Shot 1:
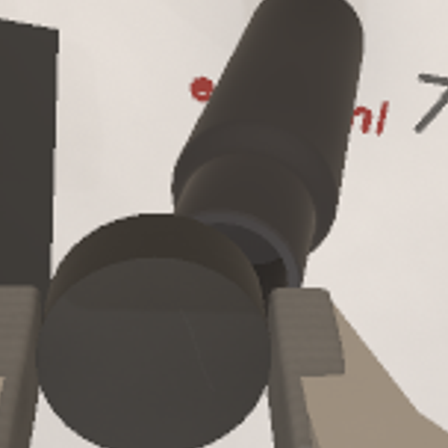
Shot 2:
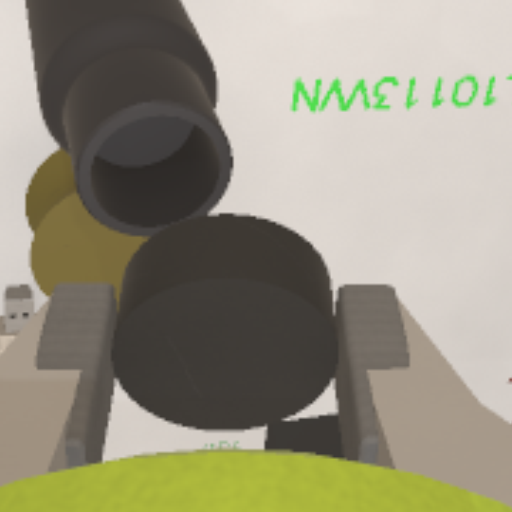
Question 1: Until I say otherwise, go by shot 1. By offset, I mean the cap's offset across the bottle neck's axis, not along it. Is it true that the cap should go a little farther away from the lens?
Yes
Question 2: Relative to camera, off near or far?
Near
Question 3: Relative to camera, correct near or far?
Far
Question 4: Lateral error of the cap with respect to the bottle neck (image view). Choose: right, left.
Left
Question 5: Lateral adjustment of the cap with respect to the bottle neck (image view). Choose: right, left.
Right
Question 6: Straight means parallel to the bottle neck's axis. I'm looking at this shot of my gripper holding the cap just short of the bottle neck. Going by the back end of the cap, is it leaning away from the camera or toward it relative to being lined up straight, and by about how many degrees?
Toward the camera, 9°
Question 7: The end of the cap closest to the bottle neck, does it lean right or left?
It leans left.
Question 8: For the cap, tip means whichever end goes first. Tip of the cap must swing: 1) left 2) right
2
